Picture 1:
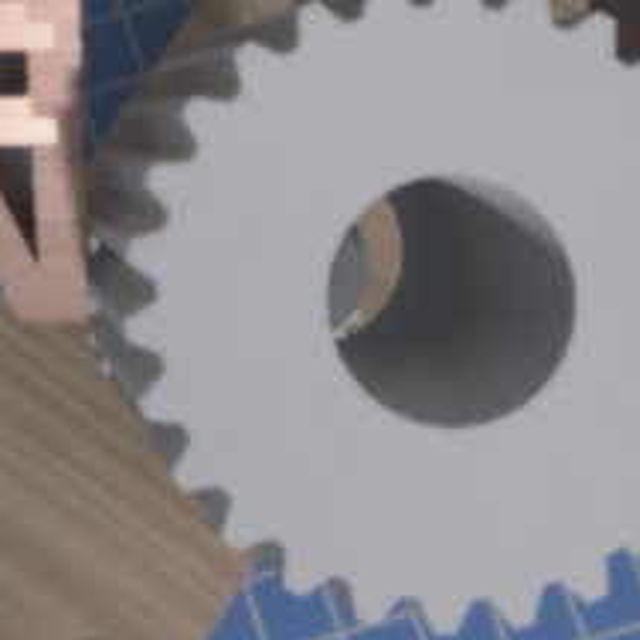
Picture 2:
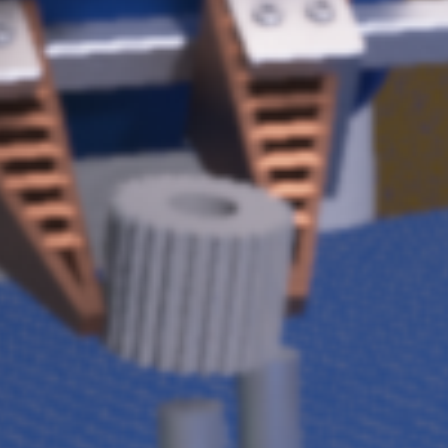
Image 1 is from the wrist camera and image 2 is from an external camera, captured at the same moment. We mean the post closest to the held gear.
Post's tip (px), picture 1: (289, 264)
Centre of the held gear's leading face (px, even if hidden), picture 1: (311, 250)
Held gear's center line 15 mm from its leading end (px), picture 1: (408, 285)
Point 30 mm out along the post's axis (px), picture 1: (404, 215)
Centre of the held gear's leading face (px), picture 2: (186, 340)
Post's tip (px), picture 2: (190, 406)
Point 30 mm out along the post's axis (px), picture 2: (183, 192)
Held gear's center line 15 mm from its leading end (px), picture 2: (198, 238)
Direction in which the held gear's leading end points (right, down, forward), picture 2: [-0.13, 0.96, 0.26]
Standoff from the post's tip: 9.2 mm
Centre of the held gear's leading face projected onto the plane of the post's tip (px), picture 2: (189, 405)
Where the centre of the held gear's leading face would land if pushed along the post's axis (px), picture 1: (286, 261)
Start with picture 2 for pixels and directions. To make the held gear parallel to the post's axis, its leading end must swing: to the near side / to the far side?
Near side
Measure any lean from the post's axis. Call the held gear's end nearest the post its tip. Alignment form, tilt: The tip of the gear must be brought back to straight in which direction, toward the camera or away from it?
The tip must be brought back 8° toward the camera.
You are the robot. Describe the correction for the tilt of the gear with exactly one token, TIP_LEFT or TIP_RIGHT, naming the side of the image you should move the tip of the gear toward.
TIP_RIGHT
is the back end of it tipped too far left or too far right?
right
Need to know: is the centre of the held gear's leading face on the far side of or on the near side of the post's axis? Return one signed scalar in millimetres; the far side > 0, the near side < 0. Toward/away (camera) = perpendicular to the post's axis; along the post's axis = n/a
0.1
